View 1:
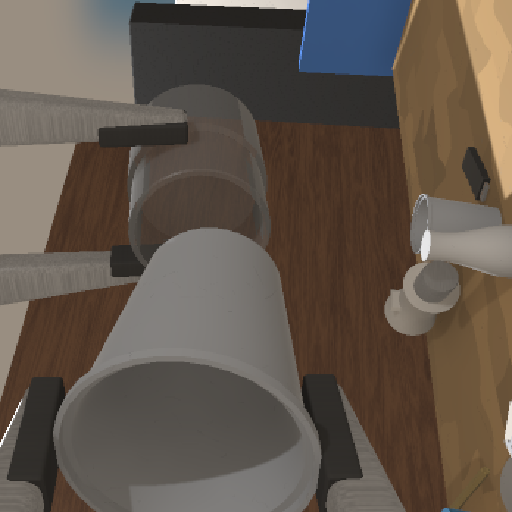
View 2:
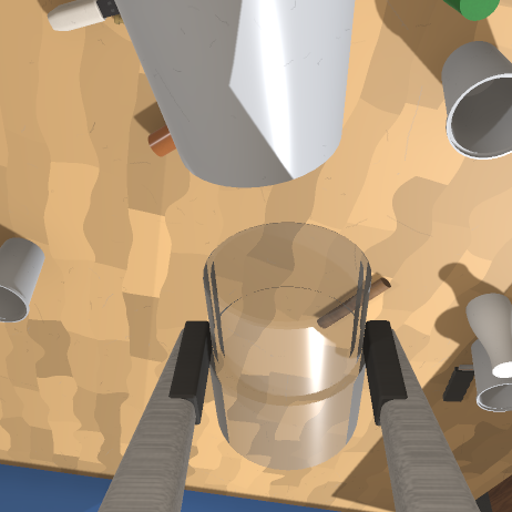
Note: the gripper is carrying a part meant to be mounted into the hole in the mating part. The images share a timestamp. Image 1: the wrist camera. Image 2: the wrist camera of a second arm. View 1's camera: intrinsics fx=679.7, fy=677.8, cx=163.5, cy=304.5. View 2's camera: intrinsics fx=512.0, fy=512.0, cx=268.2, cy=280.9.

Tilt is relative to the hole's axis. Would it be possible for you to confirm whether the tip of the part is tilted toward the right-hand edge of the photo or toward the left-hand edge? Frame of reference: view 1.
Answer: It is tilted toward the right-hand edge.
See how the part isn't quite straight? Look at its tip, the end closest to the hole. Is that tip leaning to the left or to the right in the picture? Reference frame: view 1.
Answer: Right
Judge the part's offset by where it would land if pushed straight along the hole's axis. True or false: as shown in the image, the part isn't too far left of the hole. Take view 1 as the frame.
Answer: True
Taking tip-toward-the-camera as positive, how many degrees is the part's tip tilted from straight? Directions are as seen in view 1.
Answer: -5.7 degrees
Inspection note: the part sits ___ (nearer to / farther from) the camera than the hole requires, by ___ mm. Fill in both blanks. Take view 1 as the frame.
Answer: Nearer to, 5 mm
